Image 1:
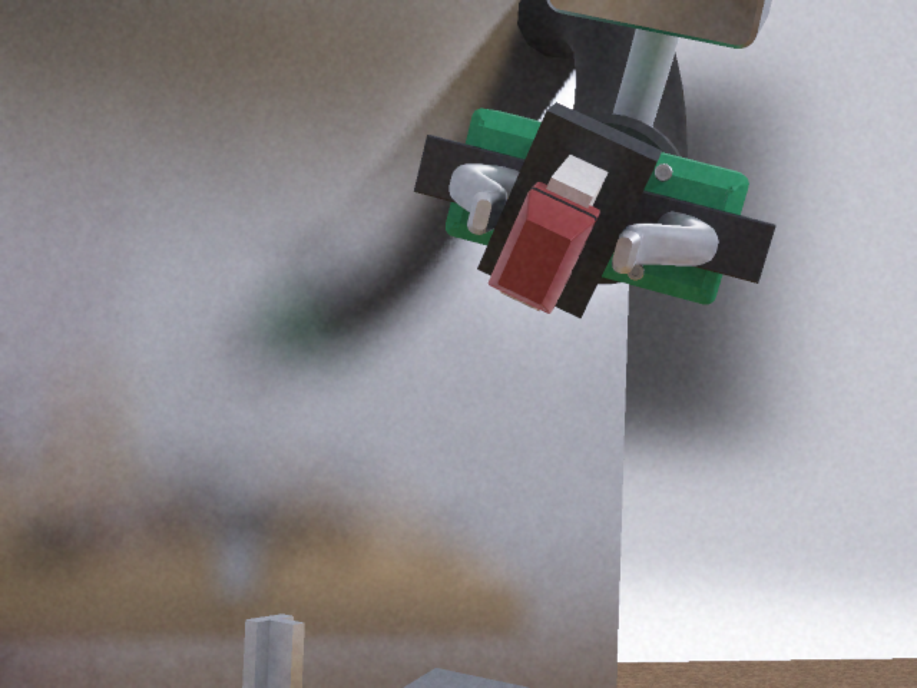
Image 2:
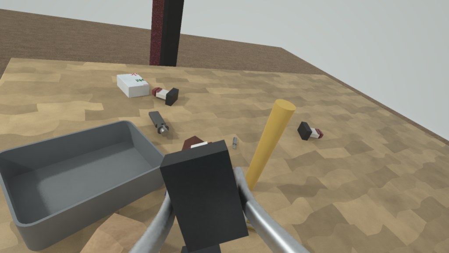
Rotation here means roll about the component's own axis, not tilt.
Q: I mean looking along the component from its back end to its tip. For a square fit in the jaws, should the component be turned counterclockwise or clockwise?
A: clockwise
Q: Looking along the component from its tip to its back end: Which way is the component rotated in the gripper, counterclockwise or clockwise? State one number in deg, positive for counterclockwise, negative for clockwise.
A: -11
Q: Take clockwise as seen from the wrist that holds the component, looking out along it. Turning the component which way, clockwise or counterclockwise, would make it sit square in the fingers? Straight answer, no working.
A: clockwise
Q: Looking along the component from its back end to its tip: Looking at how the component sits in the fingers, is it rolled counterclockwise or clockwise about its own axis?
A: counterclockwise
